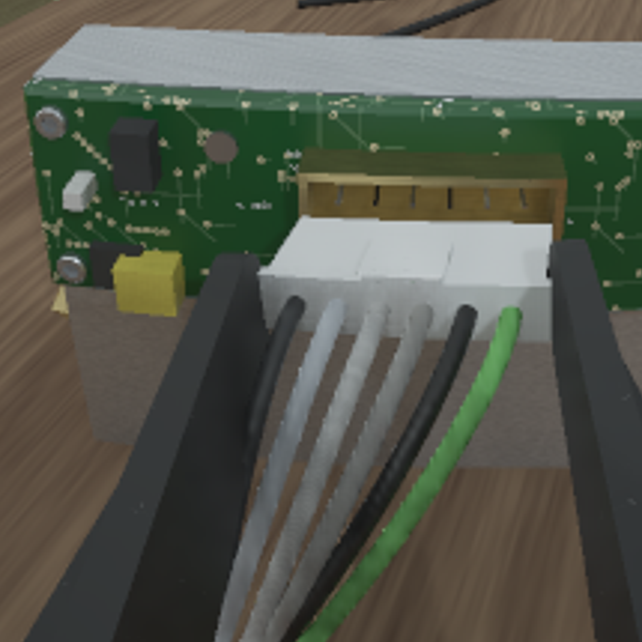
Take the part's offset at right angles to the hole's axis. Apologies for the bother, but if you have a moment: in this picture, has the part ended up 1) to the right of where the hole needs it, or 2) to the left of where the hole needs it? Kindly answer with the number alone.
2

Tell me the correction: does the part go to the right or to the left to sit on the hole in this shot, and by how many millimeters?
To the right, 0.9 millimeters

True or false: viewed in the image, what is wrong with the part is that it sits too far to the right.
False

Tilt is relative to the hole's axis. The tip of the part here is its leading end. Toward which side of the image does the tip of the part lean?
Right

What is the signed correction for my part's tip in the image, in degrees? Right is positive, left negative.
-9°

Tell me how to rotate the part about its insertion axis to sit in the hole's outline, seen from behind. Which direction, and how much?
Clockwise, 5 degrees

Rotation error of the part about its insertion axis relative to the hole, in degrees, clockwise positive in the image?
-5

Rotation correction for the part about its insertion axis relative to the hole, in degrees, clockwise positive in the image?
+5

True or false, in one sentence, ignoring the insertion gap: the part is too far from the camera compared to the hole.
True, it is too far from the camera.

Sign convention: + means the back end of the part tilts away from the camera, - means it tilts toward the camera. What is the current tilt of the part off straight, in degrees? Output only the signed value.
-4

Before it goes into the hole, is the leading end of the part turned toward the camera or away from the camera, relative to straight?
away
